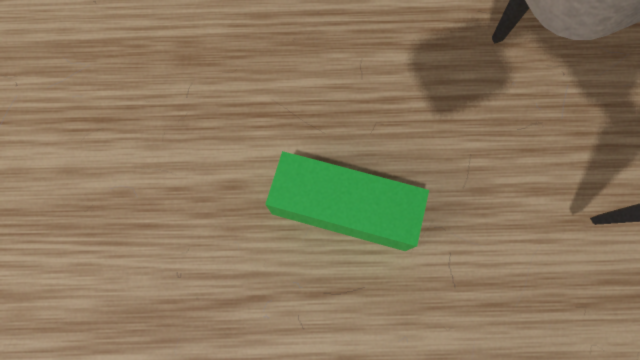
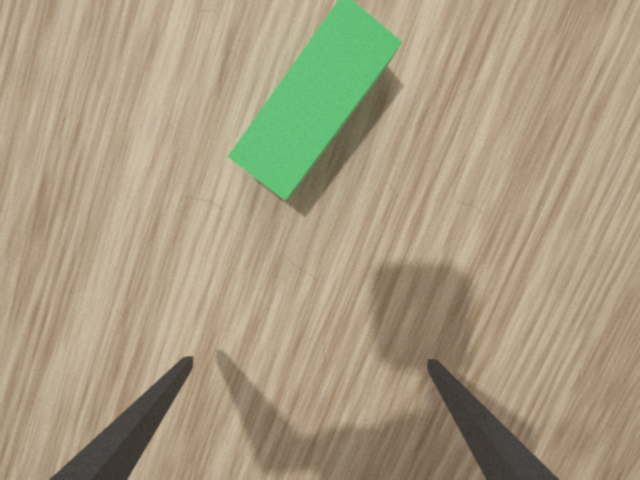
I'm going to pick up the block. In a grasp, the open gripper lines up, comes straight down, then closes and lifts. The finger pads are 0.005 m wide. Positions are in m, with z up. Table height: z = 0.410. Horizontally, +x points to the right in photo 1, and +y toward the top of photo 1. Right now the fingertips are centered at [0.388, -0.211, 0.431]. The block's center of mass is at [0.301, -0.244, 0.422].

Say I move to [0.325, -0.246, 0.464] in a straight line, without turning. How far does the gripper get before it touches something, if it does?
All the way
